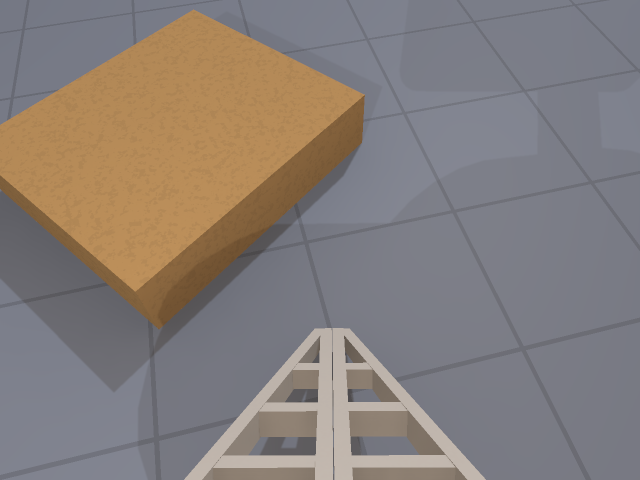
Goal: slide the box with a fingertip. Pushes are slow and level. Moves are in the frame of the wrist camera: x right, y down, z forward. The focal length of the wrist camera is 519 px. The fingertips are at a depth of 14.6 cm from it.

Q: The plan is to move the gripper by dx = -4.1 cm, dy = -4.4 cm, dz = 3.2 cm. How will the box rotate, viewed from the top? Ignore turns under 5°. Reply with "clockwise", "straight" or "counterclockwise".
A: straight

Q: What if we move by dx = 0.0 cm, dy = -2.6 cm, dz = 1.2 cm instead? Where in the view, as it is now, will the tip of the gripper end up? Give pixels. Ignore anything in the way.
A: (331, 244)

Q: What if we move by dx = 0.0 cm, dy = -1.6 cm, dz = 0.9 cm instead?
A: (331, 276)
